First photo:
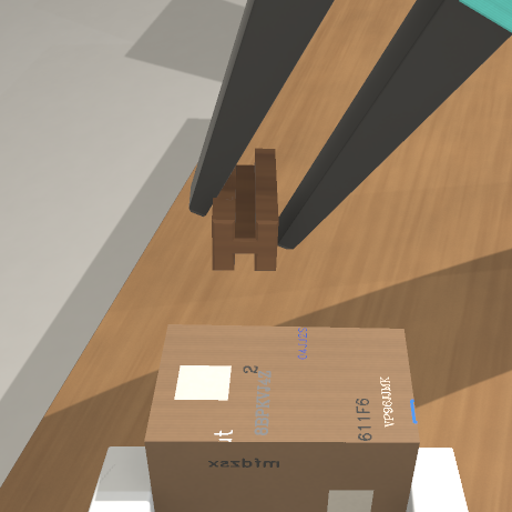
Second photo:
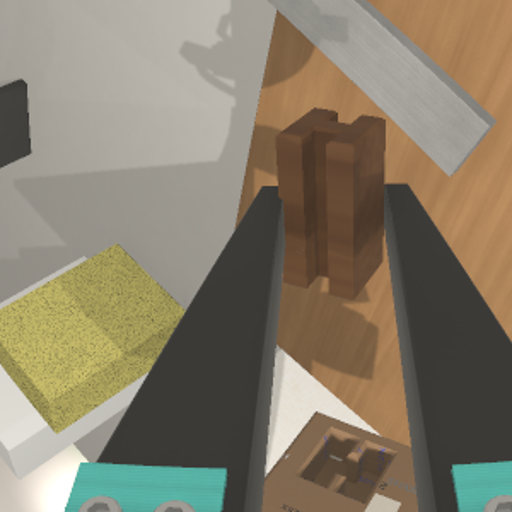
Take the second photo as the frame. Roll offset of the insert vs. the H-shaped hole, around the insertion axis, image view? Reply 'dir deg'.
ccw 2
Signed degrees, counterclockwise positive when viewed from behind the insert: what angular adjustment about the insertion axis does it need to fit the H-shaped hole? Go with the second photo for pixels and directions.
-2
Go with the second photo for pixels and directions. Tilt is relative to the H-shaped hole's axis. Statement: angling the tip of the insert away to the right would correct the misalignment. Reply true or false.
false
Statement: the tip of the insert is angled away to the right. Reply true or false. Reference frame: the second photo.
true
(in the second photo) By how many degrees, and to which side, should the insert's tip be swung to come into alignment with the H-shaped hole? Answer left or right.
3 degrees, left
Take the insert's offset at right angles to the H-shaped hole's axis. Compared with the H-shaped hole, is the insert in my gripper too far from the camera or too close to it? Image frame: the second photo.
It's too far from the camera.
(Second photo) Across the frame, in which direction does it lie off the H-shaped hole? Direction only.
left
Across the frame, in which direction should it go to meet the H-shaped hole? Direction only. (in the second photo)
right
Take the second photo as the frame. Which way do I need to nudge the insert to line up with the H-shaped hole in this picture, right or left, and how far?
Right, 6.0 mm
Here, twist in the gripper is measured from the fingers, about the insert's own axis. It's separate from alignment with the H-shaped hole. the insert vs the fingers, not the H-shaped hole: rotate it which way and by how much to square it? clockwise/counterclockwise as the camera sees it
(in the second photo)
counterclockwise, 25°
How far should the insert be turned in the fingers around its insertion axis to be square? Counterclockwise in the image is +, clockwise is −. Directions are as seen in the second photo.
25°
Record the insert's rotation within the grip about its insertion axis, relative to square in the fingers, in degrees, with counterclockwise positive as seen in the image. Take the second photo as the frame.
-25°
